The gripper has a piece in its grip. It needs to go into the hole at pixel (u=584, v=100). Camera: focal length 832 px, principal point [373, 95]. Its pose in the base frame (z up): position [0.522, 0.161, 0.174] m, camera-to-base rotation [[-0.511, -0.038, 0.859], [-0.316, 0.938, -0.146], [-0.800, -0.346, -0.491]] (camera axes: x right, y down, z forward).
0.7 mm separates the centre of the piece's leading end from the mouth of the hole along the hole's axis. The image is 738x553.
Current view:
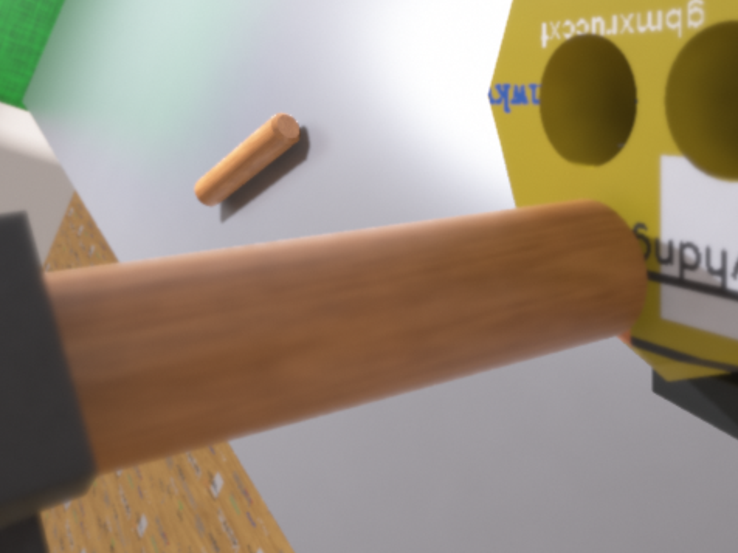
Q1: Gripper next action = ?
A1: Tilt the piece's tail end 2 deg up in the image, pivoting on its tip. Move the piece 0.0204 m up in the image and 0.0010 m away from the camera. Then guide it straight in.

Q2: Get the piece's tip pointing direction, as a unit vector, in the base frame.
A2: [0.02, -0.38, -0.93]

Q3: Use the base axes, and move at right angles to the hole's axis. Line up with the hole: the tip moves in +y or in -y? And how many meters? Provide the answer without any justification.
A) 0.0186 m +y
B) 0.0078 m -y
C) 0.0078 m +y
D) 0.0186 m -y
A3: D

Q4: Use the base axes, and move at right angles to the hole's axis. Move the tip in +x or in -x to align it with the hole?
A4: +x
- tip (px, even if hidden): [603, 265]
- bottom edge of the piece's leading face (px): [610, 317]
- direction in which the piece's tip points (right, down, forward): [0.85, -0.03, 0.53]
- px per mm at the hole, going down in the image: 7.9
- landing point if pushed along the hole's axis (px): [607, 264]
